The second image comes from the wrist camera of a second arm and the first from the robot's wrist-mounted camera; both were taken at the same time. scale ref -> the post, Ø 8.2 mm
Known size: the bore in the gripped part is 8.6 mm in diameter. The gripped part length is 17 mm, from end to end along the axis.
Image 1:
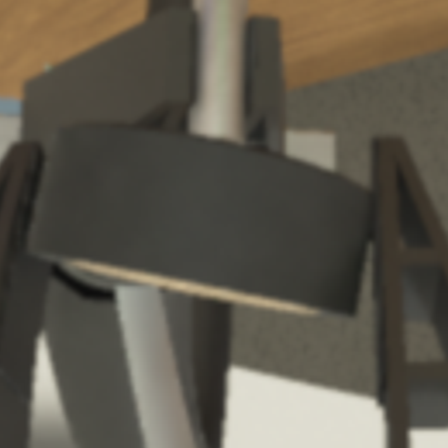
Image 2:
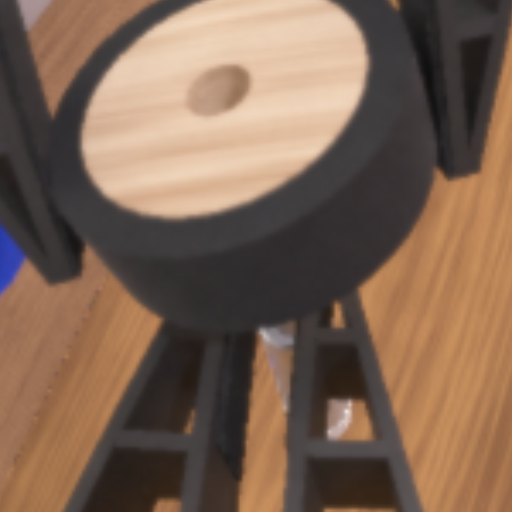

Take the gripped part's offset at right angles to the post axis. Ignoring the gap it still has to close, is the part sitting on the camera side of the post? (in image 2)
No
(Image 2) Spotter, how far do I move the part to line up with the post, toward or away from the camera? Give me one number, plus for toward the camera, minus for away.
+2.9 mm
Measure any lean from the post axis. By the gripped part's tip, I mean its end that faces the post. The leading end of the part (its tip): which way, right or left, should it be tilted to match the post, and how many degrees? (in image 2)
Left, 11°
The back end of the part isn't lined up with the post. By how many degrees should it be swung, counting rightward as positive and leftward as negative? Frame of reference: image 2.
+11°
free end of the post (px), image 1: x=217, y=141
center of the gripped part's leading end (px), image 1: x=214, y=169
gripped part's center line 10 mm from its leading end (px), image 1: x=200, y=237
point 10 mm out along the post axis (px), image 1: x=216, y=209
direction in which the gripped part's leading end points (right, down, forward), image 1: [0.16, -0.96, 0.22]
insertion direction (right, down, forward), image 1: [-0.02, -0.98, 0.17]
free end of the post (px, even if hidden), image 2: x=272, y=214
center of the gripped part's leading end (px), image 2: x=263, y=178
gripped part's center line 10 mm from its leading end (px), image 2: x=238, y=130
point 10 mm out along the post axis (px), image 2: x=262, y=167
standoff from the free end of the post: 4.5 mm
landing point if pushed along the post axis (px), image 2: x=268, y=198
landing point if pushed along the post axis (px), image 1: x=214, y=138
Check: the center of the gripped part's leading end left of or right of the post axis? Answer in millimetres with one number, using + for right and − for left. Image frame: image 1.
-0.4
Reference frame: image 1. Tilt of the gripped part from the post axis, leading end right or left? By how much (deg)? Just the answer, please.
11° right
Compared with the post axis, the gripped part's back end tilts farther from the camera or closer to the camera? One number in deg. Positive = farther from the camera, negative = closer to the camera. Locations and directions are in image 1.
-1
